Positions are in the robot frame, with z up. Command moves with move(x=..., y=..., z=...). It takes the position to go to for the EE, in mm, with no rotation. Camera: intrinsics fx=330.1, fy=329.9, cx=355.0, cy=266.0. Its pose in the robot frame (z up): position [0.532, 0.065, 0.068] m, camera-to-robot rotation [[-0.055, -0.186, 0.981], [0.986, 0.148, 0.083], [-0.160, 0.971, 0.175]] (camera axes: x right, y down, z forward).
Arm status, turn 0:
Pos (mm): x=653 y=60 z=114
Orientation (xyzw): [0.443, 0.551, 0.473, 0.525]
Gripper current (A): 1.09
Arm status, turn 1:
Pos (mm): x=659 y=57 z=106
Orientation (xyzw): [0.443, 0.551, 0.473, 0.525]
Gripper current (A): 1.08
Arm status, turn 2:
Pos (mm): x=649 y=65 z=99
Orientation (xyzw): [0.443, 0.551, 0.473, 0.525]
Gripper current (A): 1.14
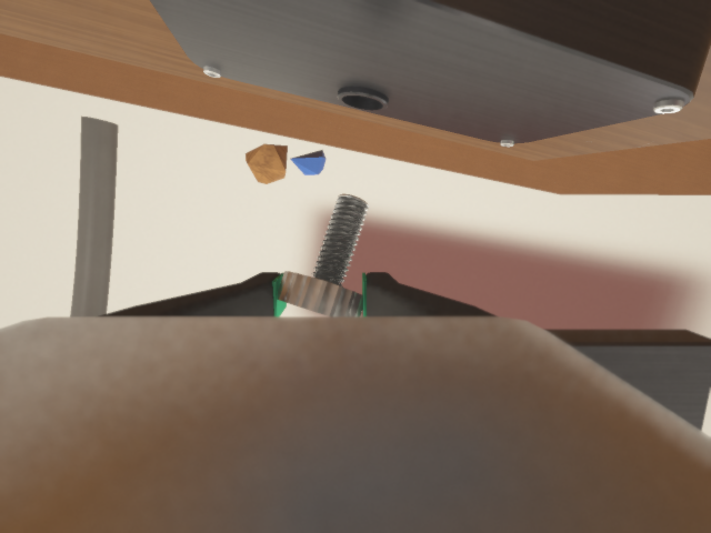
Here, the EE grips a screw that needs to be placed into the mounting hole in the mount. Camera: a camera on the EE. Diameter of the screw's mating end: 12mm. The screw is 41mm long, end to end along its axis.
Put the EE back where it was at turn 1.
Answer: move(x=659, y=57, z=106)

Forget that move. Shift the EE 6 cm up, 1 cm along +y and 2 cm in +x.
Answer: move(x=669, y=75, z=159)

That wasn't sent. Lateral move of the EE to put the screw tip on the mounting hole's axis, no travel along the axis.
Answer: move(x=634, y=62, z=99)

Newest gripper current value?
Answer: 1.14 A
